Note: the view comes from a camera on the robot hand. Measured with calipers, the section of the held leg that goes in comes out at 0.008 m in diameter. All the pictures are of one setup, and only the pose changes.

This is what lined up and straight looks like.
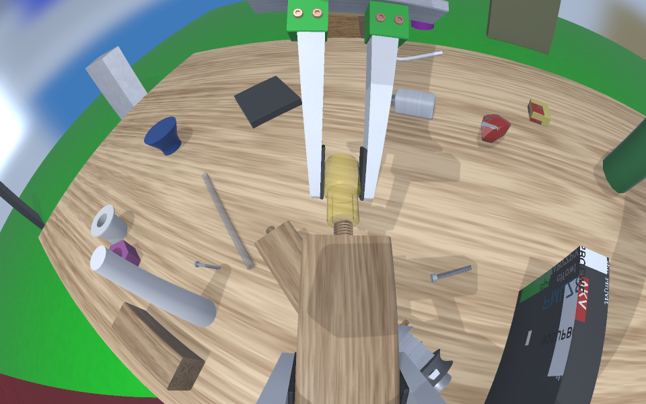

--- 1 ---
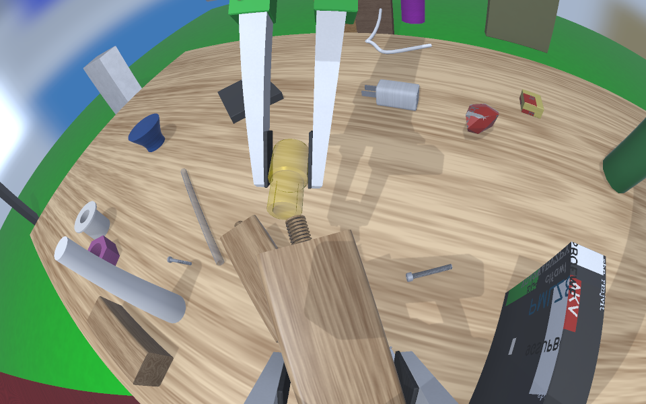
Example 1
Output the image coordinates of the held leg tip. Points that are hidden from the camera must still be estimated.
(295, 219)
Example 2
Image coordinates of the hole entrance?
(284, 211)

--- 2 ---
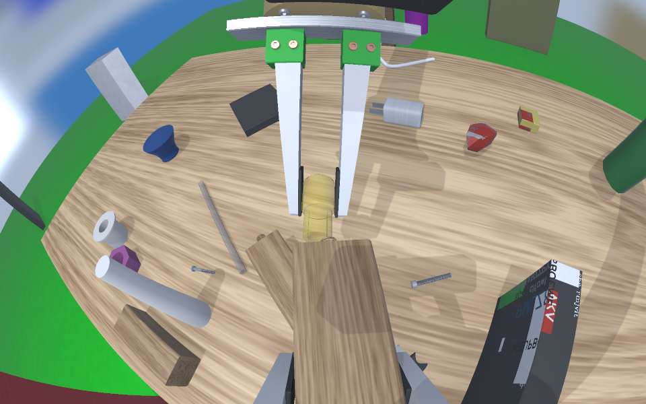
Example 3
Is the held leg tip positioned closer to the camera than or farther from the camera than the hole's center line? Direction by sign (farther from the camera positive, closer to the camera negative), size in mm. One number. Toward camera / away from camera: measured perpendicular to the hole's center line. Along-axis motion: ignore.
-0.4
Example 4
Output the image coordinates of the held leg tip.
(328, 241)
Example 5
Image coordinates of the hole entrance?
(317, 238)

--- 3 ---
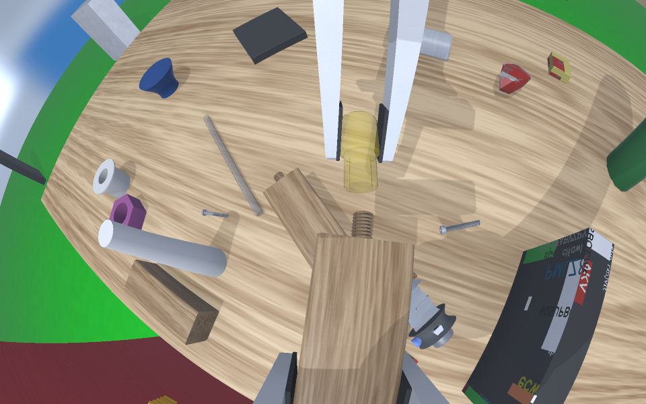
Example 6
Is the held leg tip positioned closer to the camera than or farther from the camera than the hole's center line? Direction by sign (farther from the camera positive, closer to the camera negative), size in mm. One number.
-3.0
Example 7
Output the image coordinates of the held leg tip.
(363, 214)
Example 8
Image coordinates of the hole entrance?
(361, 187)

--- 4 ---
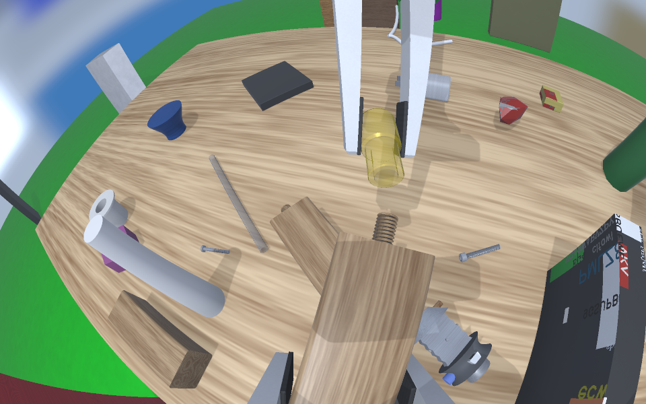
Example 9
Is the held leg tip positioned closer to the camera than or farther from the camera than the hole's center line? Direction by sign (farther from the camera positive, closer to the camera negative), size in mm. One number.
7.2
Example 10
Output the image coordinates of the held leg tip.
(387, 216)
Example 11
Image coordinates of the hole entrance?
(386, 177)

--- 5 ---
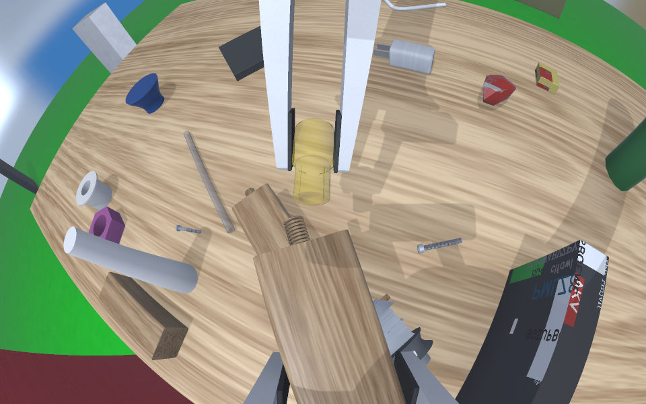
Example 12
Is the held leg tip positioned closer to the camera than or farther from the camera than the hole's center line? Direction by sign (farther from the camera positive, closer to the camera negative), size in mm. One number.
4.4
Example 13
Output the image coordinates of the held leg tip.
(293, 220)
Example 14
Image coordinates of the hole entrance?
(311, 199)

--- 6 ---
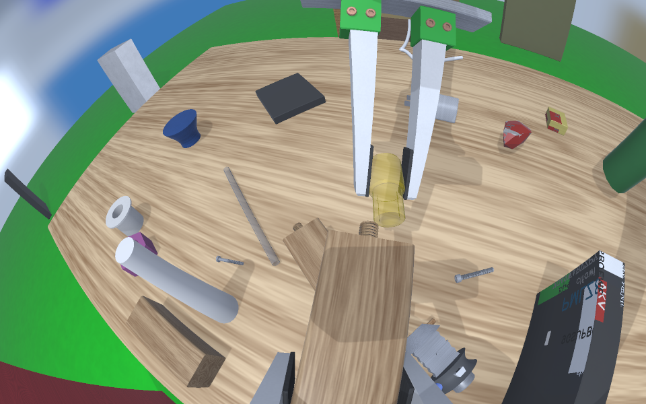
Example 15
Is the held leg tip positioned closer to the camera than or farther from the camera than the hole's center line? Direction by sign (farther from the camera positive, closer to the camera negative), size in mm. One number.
-2.0
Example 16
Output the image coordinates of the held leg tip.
(369, 225)
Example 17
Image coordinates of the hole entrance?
(389, 220)

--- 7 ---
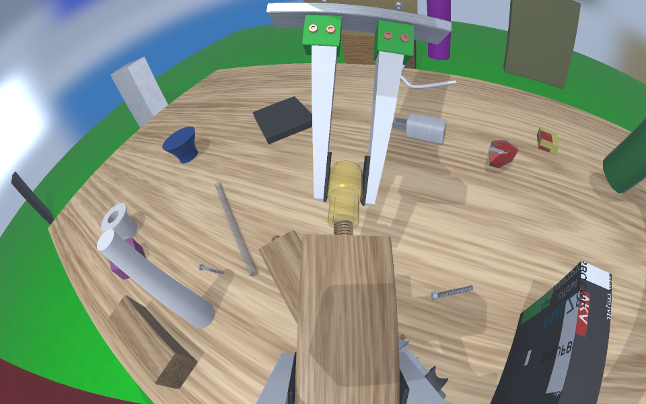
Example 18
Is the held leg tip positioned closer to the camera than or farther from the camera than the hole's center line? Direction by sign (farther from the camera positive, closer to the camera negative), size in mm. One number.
-3.6
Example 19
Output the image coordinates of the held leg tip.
(343, 223)
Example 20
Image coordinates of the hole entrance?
(343, 222)
